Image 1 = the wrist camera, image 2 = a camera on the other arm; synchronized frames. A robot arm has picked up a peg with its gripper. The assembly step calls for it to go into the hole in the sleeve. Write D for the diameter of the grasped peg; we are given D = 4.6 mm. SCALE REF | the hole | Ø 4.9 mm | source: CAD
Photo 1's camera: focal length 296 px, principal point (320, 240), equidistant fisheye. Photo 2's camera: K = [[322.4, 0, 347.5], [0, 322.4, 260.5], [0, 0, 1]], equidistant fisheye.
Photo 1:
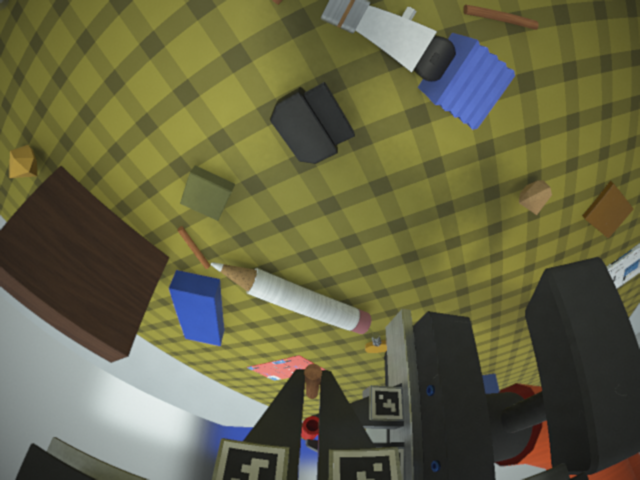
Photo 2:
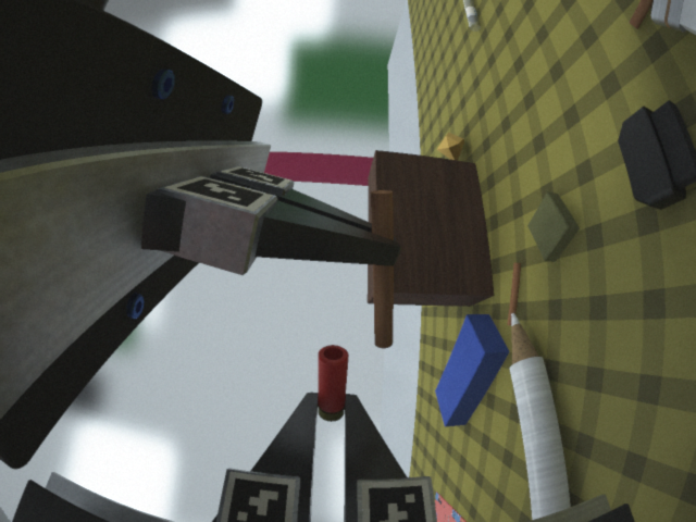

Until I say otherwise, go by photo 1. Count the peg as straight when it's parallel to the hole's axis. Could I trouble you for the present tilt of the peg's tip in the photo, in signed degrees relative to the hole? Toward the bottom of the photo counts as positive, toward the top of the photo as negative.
-6°

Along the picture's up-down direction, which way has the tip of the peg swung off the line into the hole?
Upward

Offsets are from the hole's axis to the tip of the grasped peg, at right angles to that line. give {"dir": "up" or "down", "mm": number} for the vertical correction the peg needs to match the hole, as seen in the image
{"dir": "down", "mm": 12}

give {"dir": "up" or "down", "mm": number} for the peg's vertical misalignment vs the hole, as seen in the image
{"dir": "up", "mm": 12}

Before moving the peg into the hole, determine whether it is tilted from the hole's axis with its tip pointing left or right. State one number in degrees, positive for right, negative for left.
4

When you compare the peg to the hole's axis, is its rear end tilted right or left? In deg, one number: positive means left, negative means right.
4
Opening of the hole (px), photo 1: (312, 425)
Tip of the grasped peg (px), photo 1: (312, 393)
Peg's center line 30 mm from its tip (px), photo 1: (312, 377)
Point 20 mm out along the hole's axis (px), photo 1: (317, 416)
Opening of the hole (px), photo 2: (333, 353)
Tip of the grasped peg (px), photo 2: (383, 343)
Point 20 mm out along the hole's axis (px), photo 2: (336, 282)
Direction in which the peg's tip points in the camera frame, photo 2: [0.05, 0.94, 0.35]
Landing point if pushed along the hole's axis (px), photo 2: (382, 351)
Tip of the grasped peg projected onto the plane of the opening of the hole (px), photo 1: (311, 395)

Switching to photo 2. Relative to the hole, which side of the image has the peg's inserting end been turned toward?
Right

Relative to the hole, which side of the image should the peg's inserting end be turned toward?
Left
